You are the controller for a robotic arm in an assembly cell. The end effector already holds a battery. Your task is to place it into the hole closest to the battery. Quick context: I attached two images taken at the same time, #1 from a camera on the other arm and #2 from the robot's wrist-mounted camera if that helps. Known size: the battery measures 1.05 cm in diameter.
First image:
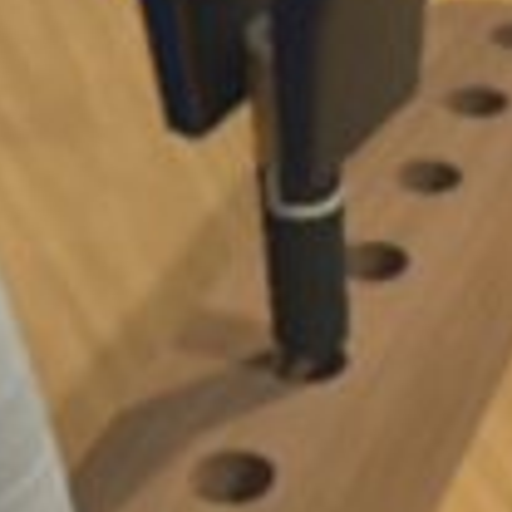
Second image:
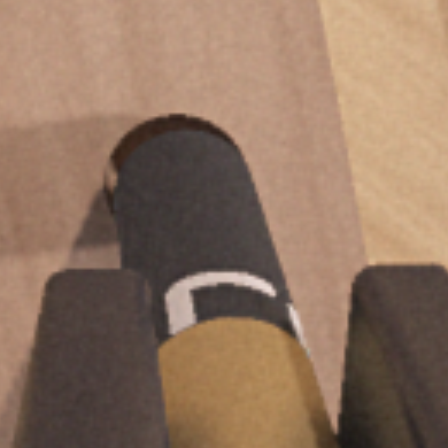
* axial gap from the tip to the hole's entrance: 4.1 mm
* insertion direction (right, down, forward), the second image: [0.08, -0.16, 0.98]
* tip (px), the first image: (311, 333)
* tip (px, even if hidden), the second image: (183, 193)
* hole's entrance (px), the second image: (176, 184)
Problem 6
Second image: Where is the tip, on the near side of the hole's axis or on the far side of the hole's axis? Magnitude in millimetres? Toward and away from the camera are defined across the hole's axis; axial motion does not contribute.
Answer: 0.6 mm to the near side
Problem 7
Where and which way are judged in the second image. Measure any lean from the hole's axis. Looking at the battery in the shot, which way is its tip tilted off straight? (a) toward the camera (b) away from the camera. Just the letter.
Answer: a
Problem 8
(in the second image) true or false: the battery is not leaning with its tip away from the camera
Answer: true
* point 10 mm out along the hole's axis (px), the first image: (302, 296)
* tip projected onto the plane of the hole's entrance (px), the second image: (182, 176)
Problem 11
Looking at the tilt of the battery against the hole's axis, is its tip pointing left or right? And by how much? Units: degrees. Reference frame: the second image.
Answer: 4 degrees left
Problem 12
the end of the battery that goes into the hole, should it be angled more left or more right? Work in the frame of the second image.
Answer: right
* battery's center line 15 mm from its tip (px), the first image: (304, 243)
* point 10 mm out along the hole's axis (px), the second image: (177, 226)
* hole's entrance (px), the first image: (307, 360)
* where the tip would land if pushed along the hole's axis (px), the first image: (312, 359)
